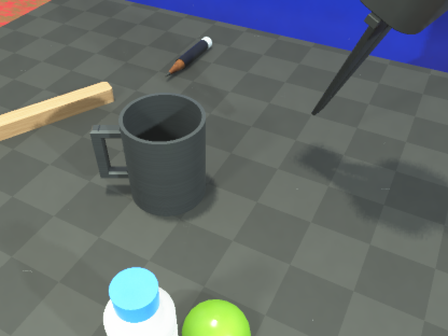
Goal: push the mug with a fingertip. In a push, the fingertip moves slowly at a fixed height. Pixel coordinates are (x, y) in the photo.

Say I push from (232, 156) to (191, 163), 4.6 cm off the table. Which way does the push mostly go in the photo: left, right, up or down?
left

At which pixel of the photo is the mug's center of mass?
(159, 160)

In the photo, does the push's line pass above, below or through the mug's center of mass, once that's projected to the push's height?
Below it

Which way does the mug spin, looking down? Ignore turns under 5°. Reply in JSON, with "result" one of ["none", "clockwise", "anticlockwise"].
{"result": "clockwise"}
